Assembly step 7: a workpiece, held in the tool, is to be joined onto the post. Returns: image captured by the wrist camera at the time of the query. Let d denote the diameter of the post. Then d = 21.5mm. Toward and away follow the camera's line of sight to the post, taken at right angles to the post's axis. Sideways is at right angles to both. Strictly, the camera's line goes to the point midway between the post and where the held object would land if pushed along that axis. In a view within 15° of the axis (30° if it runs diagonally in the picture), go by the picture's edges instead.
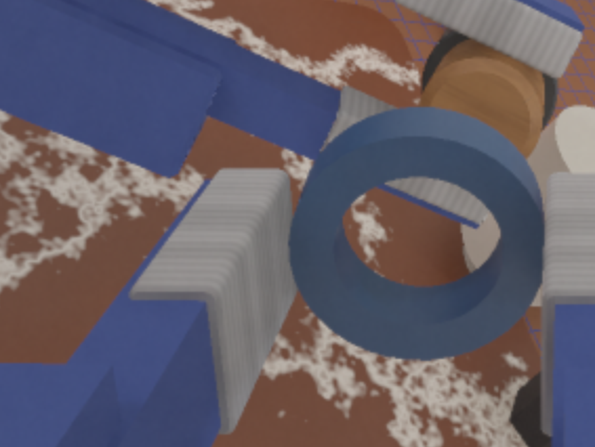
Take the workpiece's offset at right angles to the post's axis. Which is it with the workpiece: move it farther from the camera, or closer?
Move it closer to the camera, 6 mm.

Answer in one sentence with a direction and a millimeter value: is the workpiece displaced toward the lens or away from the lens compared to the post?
It is displaced 6 mm away from the lens.

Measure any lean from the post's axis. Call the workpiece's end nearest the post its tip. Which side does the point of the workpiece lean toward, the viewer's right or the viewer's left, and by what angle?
The viewer's left, 7°

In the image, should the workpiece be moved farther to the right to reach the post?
Yes

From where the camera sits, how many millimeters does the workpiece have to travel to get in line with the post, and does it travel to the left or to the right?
3 mm, to the right

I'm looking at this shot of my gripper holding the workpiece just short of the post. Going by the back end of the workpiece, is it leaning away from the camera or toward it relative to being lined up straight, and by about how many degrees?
Away from the camera, 7°

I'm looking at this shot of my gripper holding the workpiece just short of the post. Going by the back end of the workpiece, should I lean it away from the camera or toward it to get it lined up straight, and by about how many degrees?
Toward the camera, 7°

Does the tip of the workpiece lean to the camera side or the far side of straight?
It leans to the camera side, by 7°.
